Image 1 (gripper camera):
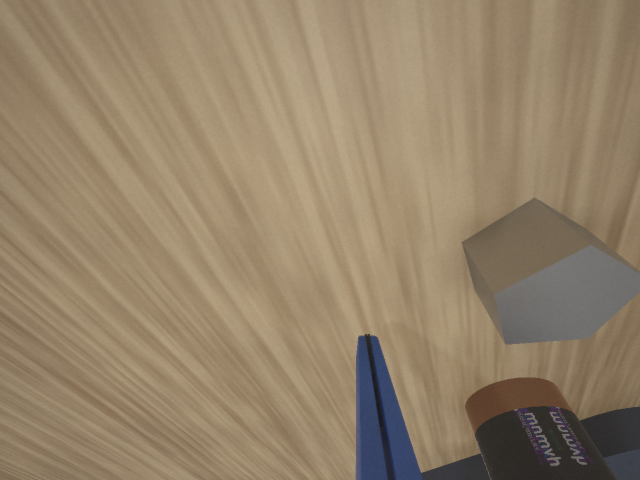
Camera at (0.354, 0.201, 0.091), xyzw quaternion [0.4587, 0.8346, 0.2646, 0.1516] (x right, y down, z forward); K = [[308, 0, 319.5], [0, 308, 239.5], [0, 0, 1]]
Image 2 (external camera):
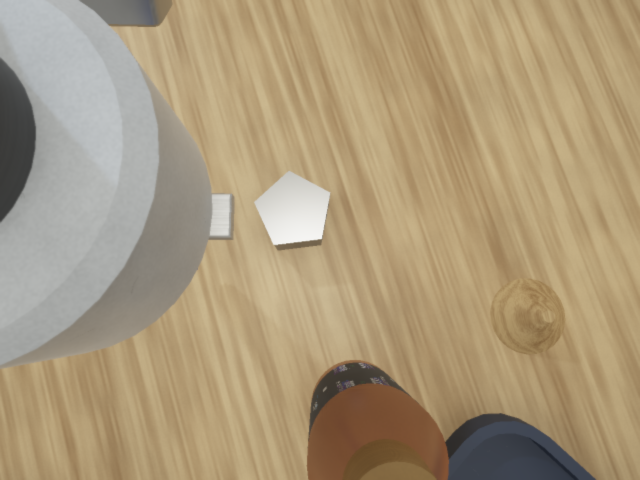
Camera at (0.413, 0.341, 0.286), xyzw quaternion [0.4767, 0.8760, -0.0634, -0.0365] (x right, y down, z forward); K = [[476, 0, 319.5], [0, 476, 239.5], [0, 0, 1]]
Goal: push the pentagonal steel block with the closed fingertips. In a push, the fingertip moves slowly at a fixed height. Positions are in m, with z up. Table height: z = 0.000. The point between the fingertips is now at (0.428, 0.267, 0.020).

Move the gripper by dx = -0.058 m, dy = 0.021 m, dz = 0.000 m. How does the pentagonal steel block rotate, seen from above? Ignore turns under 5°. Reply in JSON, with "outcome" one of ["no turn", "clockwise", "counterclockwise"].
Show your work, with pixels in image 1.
The push goes from (366, 342) to (540, 265).
In image 1, it goes mostly right.
The center of mass is at (538, 275). Projected to the push's height, it's at (551, 289).
The push's line passes above the center of mass.
Pushing right, above the center of mass, turns it clockwise.
Answer: {"outcome": "clockwise"}

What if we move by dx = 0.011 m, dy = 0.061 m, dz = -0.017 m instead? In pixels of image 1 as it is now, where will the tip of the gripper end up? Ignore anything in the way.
(447, 367)

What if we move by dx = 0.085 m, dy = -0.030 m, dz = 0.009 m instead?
(201, 435)

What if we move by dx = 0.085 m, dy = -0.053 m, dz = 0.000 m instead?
(159, 400)

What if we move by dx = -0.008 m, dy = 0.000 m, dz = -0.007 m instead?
(377, 315)
